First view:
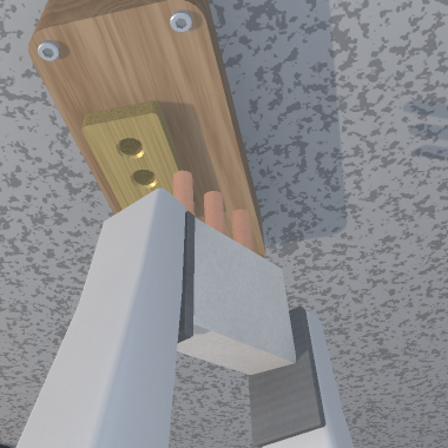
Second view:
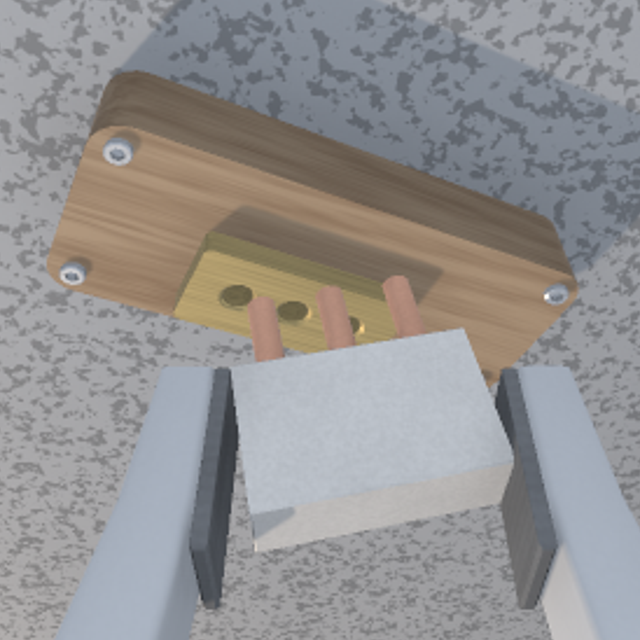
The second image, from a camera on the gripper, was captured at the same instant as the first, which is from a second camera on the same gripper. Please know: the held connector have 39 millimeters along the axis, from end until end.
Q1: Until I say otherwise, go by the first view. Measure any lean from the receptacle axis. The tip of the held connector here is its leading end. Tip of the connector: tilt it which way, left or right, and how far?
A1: 2.8° to the right
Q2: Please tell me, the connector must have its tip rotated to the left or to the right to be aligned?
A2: To the right.
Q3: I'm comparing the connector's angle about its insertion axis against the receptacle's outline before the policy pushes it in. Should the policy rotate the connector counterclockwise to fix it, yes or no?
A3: No.
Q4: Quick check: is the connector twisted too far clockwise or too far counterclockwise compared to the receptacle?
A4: counterclockwise
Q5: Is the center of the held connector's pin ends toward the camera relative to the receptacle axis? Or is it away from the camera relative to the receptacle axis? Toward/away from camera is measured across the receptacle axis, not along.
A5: Toward
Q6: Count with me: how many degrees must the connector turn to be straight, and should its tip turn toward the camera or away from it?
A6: 9.3 degrees, away from the camera.
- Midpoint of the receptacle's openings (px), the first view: (144, 179)
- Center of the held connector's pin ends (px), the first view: (212, 196)
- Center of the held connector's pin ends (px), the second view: (328, 294)
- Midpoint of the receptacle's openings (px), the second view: (293, 313)
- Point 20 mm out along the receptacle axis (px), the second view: (294, 396)
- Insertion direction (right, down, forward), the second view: [-0.05, -0.64, 0.77]
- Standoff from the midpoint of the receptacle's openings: 12.8 mm
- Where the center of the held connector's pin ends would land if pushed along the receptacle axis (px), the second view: (325, 244)
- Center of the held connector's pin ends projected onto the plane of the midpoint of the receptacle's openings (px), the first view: (211, 161)
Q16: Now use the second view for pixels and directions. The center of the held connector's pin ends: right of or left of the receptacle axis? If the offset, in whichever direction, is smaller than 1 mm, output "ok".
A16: Right
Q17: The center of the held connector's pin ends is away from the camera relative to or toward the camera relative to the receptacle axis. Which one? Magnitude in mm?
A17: Toward, 18.9 mm
